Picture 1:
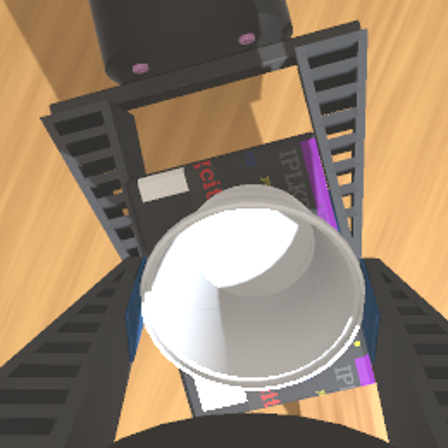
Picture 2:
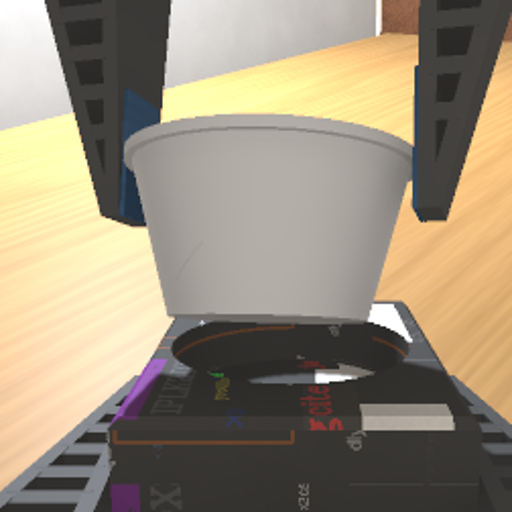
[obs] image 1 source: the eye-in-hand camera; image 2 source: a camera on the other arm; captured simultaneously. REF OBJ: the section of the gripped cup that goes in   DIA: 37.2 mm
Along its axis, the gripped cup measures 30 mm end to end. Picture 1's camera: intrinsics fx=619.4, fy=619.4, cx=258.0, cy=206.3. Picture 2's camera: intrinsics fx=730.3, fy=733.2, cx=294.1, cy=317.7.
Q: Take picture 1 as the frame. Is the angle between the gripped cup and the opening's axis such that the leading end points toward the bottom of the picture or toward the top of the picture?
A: Up
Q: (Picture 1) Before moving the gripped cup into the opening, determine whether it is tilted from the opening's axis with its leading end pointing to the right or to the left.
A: Left
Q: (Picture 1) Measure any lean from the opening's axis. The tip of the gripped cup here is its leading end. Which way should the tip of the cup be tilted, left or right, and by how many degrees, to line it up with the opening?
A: Right, 3 degrees
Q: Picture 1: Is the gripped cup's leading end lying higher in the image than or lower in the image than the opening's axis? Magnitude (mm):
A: 16.2 mm higher
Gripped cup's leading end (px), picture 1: (253, 243)
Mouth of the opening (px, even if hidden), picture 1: (255, 289)
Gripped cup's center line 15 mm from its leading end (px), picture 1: (253, 271)
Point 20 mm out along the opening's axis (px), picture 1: (251, 309)
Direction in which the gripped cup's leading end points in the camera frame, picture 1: [0.00, -0.44, 0.90]
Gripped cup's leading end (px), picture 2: (268, 319)
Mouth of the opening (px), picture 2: (290, 342)
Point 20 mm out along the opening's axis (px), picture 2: (290, 248)
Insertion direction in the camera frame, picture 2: [0.00, 0.97, 0.26]
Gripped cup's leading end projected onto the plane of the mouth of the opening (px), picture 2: (268, 367)
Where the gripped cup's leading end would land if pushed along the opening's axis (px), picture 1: (255, 237)
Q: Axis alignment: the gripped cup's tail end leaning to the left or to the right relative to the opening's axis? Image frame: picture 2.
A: Right
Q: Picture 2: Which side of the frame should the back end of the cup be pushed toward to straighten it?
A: Left
